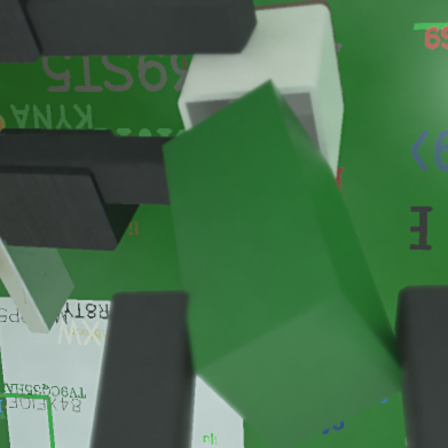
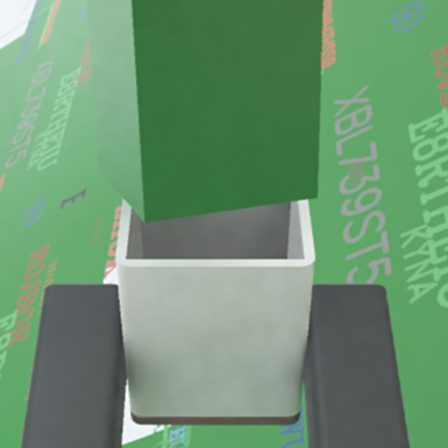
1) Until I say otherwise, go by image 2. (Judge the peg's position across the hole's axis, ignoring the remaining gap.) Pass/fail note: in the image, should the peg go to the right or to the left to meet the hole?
To the right
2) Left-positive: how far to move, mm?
-1.5 mm
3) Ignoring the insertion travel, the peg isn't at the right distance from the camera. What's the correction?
Move it farther from the camera.
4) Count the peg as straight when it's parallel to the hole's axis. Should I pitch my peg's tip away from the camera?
Yes.
